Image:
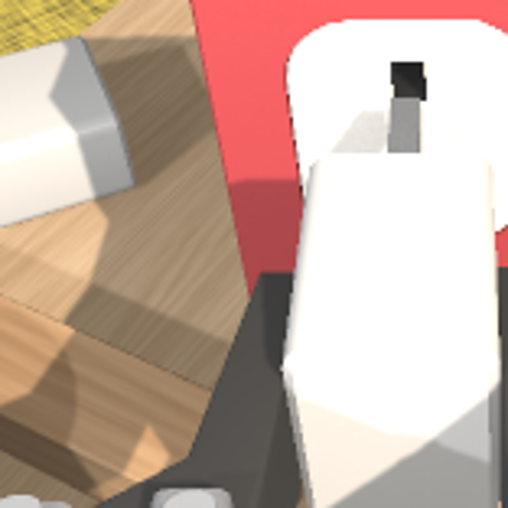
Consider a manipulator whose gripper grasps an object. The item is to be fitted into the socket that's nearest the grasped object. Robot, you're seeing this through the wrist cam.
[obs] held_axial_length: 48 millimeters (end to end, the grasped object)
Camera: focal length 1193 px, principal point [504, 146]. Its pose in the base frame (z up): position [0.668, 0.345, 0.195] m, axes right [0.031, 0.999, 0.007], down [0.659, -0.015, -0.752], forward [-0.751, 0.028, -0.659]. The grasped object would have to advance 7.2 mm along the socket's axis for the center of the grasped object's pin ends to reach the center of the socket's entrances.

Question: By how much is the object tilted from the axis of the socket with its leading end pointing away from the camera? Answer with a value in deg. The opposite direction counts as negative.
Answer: 0

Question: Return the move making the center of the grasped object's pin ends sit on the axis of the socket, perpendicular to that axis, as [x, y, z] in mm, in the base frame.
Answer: [0.0, 0.1, -0.1]

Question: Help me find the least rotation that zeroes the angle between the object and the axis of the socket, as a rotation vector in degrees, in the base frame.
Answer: [0, 0, 0]

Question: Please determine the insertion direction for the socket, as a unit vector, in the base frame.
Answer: [-1.00, 0.00, 0.00]

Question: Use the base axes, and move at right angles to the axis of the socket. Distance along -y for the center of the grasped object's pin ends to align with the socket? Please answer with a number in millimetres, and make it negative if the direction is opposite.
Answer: -0.1
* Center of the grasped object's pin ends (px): [410, 173]
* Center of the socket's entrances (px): [412, 140]
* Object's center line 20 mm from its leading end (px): [406, 277]
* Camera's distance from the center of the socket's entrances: 17.6 cm
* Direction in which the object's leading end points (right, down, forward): [-0.03, -0.66, 0.75]
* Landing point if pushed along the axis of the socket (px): [411, 140]
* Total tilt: 0°
